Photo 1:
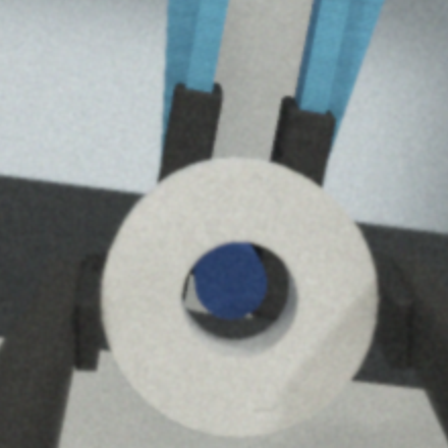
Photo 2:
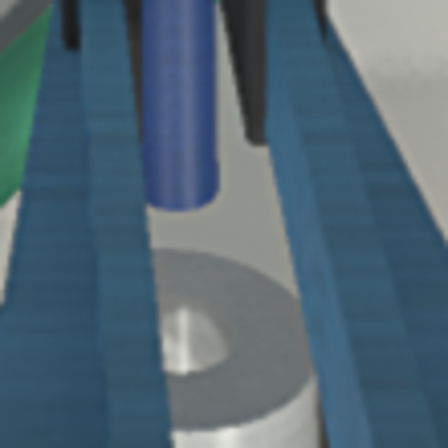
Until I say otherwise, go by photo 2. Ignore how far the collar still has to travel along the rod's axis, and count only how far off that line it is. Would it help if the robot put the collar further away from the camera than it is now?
Yes

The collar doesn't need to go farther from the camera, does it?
Yes, it does.

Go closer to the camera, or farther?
Farther.
